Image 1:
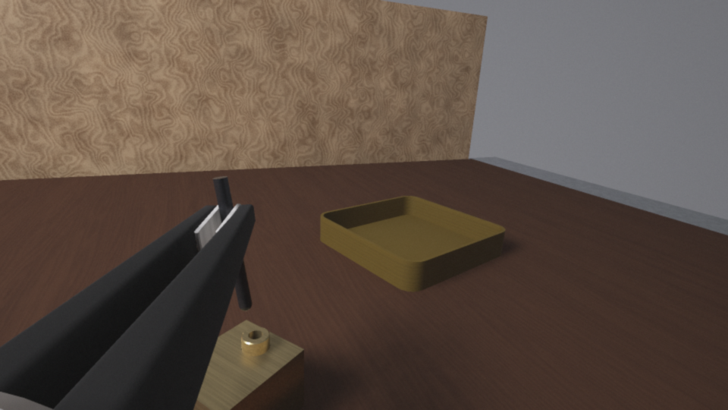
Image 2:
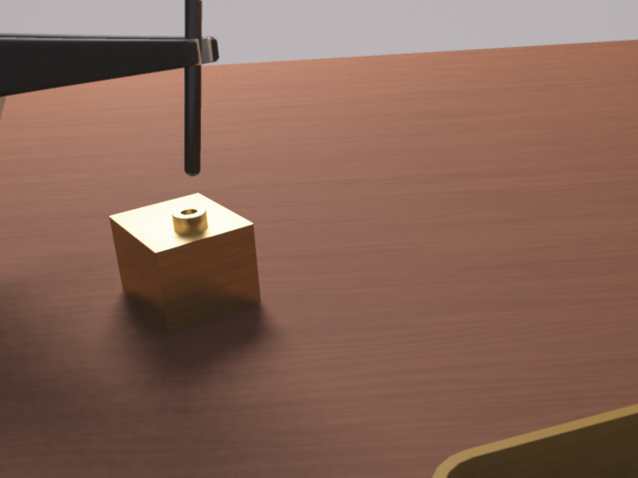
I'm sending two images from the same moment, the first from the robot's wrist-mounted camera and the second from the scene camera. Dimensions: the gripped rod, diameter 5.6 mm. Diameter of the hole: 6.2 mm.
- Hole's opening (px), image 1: (255, 334)
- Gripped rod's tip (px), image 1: (246, 309)
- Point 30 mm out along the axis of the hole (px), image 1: (252, 273)
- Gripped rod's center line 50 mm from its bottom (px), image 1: (224, 197)
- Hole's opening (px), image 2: (188, 211)
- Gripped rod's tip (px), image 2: (192, 176)
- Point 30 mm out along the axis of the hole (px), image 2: (177, 127)
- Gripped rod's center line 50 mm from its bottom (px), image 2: (193, 26)
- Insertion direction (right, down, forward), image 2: [0.05, 0.92, 0.40]
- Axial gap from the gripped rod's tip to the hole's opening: 11.8 mm
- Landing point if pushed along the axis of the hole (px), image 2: (196, 208)
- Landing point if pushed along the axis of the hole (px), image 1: (247, 333)
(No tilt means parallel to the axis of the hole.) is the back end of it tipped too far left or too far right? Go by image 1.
left
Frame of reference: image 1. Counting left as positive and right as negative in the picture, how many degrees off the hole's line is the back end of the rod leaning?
7°
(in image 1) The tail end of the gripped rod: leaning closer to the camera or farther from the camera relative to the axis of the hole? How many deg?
Farther, 6 degrees
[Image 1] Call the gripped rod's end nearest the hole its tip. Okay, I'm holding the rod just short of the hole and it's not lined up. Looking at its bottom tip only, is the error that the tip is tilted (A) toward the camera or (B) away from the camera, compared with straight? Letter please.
A
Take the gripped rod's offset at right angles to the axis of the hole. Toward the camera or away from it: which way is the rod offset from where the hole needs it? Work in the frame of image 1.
Away
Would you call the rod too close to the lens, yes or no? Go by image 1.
No
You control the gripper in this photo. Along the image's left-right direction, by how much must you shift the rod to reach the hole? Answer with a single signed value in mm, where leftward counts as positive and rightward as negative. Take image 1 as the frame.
-3.3 mm
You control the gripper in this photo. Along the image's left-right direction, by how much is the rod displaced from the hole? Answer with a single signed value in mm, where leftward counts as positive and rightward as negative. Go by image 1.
+3.3 mm
